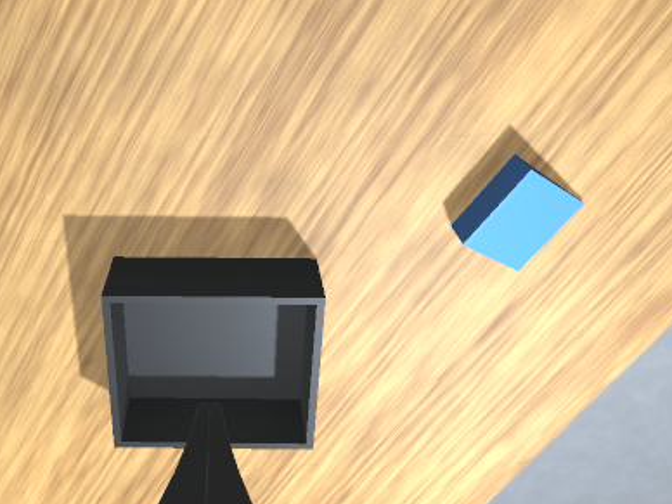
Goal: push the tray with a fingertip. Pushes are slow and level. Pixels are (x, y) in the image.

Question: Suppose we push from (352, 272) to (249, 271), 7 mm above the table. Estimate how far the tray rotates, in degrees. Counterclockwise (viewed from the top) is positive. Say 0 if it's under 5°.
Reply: 24
